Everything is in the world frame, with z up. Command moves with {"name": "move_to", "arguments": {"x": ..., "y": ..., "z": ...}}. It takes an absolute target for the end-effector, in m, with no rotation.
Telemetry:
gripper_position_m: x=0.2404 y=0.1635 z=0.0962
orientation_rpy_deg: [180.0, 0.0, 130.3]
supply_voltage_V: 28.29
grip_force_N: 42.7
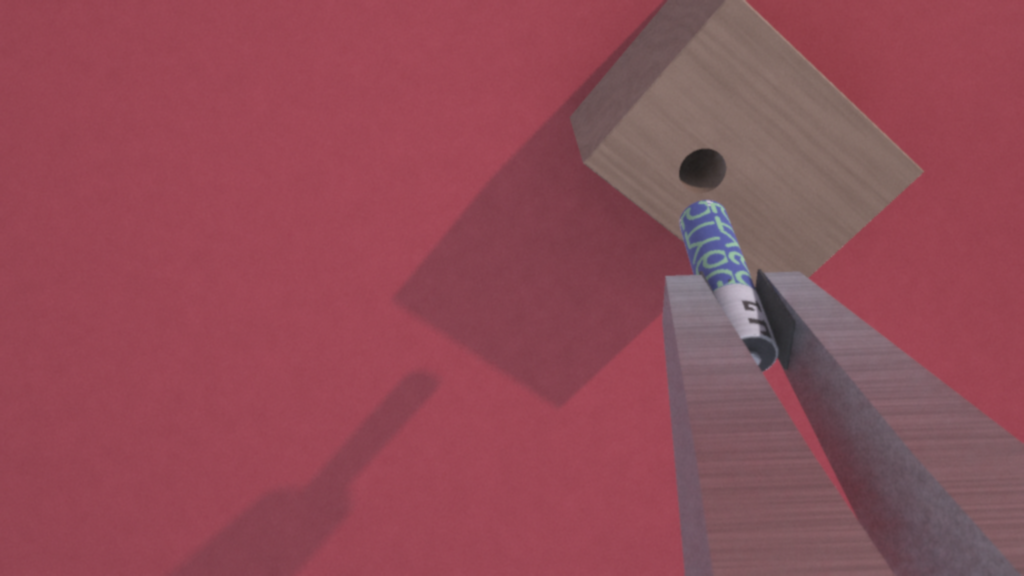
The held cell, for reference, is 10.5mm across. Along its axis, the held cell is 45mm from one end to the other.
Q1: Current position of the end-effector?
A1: x=0.2404 y=0.1635 z=0.0962
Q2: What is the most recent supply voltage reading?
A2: 28.29 V
